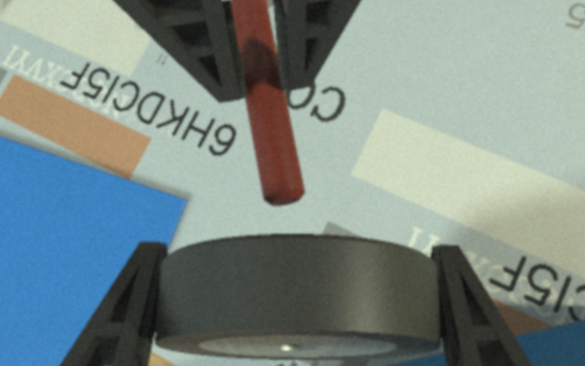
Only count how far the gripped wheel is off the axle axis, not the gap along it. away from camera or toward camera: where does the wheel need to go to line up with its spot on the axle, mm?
toward camera, 7.9 mm
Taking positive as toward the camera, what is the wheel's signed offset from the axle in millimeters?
-7.9 mm
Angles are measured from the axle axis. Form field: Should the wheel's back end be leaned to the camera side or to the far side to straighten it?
The back end should be leaned 3° to the far side.
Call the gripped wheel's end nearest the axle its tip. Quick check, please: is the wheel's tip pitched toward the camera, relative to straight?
No
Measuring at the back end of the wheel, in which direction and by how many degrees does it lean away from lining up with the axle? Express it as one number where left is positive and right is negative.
+12°
